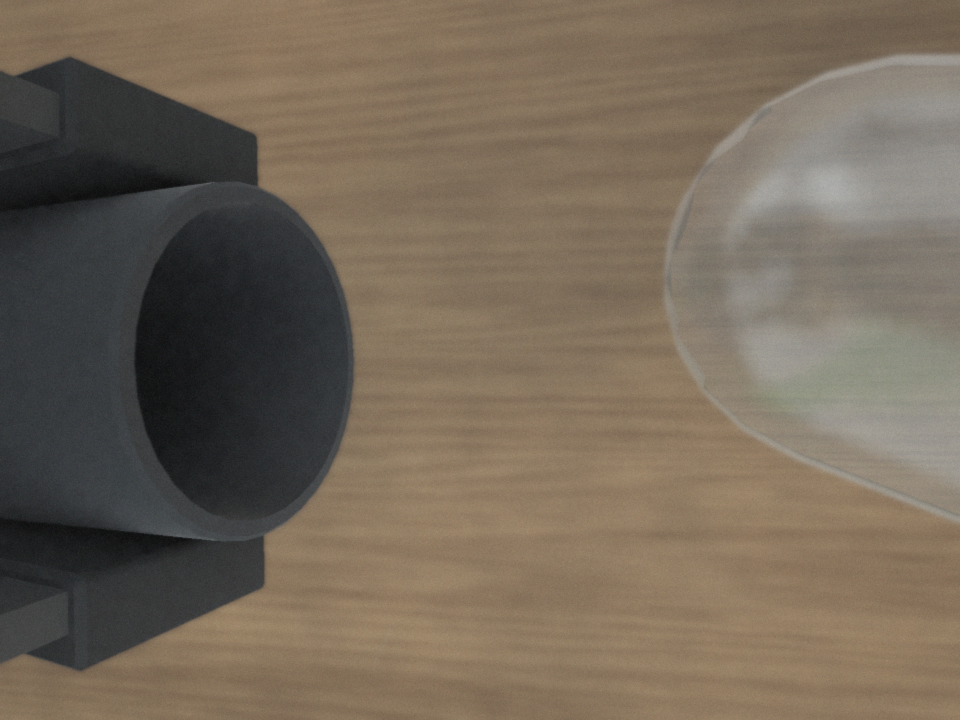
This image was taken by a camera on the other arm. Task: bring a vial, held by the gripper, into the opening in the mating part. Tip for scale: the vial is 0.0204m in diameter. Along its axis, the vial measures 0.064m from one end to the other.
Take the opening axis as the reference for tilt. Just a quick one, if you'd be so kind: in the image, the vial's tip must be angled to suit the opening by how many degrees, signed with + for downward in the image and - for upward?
+21°

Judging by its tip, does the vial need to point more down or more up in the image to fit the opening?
down

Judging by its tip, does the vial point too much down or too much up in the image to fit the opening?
up

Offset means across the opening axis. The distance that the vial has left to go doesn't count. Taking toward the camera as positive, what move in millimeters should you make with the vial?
-2.0 mm

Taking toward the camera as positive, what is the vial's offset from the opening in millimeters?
2.0 mm

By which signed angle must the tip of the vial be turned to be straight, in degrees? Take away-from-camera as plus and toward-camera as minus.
-8°

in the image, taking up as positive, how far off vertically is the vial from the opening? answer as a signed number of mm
+7.7 mm
